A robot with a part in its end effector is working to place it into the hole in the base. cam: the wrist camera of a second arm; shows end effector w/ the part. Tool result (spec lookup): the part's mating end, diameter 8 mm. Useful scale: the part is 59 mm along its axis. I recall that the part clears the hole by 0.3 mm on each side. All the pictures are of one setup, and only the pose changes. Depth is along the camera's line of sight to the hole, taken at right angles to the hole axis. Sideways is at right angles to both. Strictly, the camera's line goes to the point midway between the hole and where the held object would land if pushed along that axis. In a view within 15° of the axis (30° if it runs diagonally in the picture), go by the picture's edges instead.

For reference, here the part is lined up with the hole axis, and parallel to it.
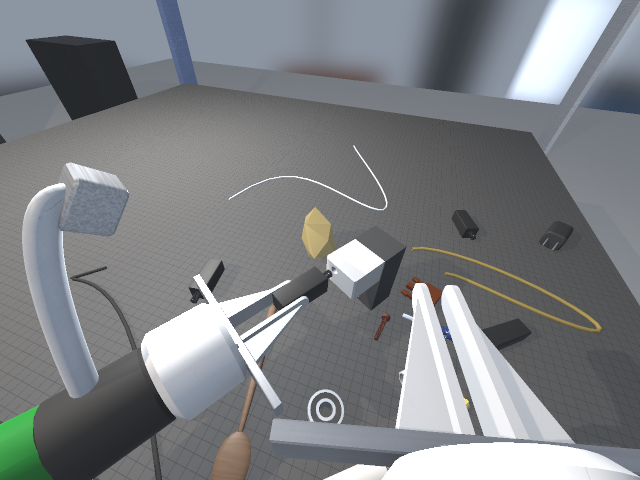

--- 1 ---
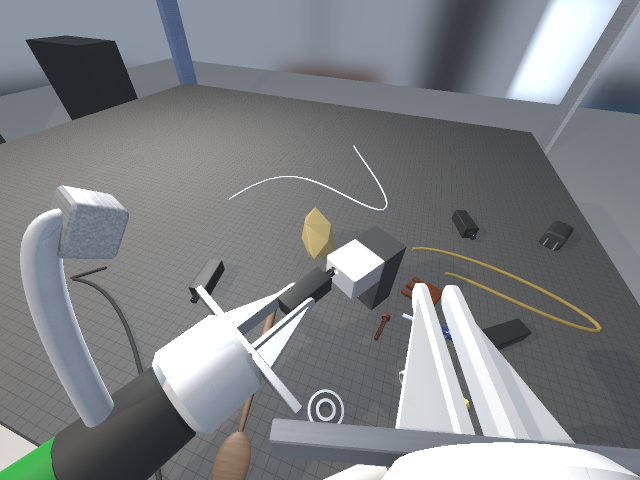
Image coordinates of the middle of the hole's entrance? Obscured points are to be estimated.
[334, 270]

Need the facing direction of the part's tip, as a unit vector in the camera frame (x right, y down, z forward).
[0.70, -0.49, 0.51]

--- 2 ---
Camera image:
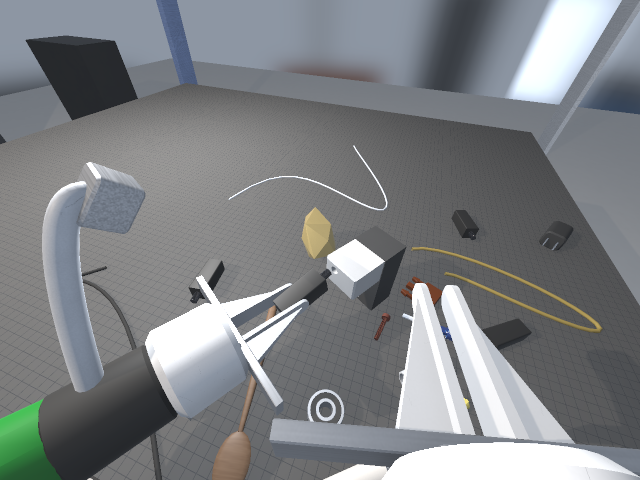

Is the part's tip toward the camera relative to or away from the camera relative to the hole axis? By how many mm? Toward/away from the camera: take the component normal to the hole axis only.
away, 1.5 mm

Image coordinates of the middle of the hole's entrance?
[334, 270]

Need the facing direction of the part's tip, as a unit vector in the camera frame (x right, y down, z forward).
[0.75, -0.56, 0.35]

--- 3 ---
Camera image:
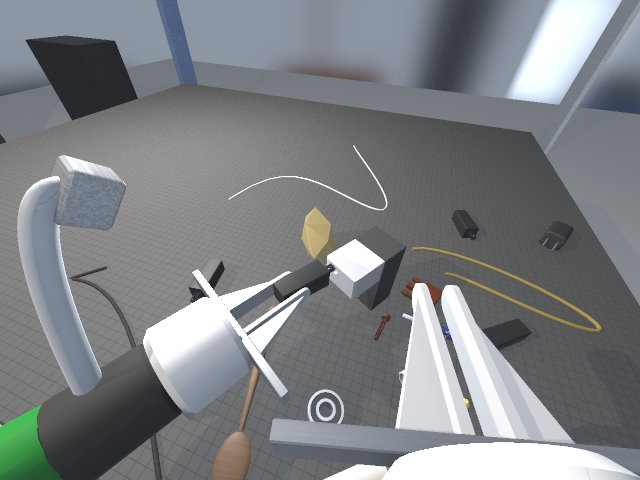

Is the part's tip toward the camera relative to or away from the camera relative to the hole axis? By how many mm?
toward, 3.7 mm

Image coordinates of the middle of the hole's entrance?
[334, 270]

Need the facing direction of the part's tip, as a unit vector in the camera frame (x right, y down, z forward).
[0.80, -0.38, 0.47]

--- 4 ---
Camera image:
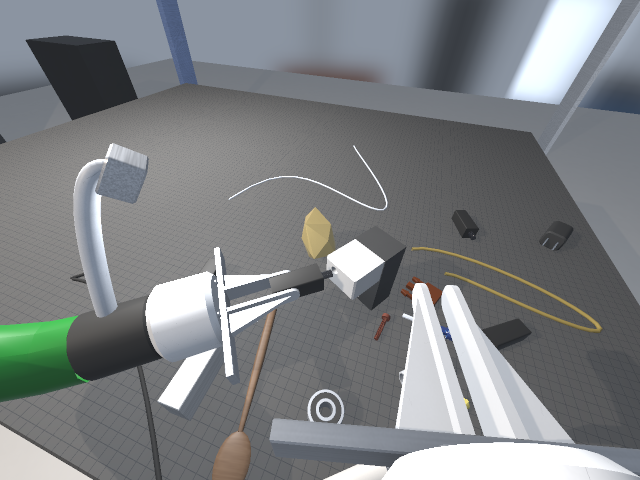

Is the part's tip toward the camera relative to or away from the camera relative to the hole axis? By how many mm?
away, 1.2 mm

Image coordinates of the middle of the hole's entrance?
[334, 270]

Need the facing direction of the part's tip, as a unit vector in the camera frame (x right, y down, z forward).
[0.94, -0.26, 0.21]

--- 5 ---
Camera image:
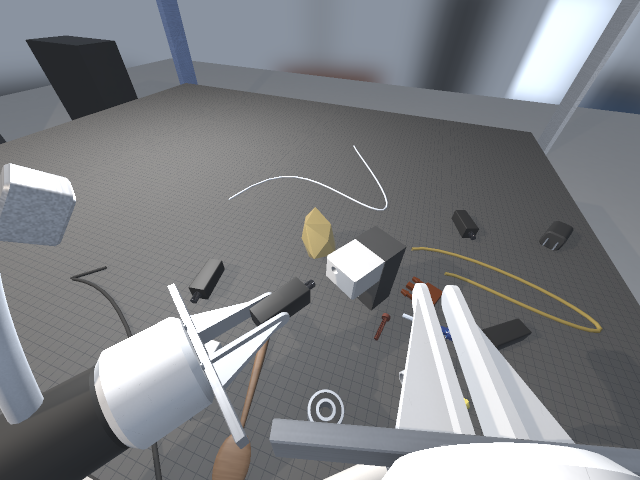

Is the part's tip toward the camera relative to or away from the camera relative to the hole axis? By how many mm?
toward, 6.1 mm

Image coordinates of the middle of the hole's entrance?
[334, 270]

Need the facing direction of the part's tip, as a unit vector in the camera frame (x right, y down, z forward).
[0.74, -0.45, 0.50]

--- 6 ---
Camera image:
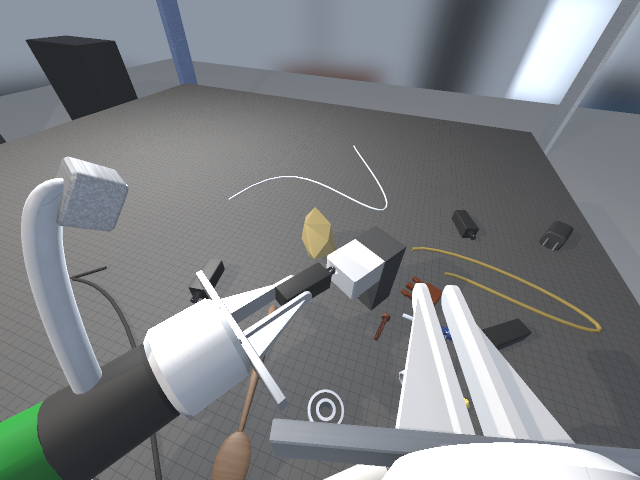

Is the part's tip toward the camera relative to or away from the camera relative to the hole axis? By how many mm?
toward, 2.7 mm

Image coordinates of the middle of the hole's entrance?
[334, 270]

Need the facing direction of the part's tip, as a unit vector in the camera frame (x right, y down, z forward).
[0.76, -0.37, 0.53]

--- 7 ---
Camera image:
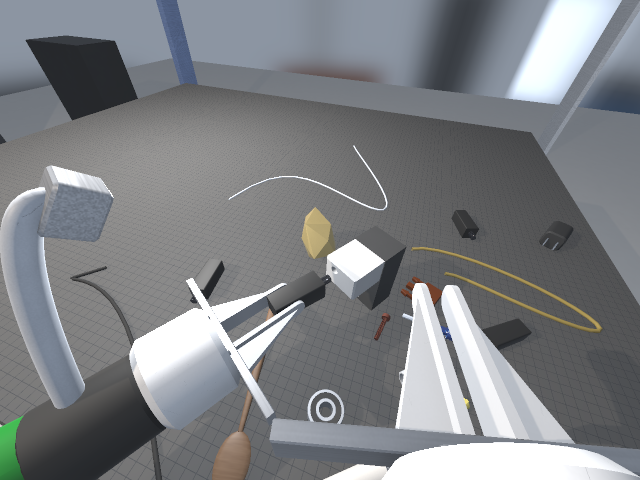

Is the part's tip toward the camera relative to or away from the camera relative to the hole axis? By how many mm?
toward, 5.7 mm

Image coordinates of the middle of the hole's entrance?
[334, 270]

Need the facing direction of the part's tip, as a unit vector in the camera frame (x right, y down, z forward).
[0.83, -0.39, 0.41]
